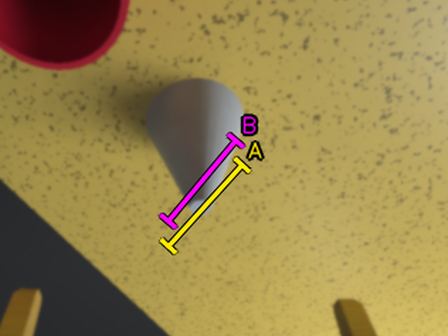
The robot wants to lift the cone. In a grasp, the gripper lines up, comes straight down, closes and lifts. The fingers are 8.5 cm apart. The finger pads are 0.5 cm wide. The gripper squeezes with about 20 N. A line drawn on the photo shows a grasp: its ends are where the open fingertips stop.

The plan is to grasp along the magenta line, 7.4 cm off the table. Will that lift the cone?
Yes
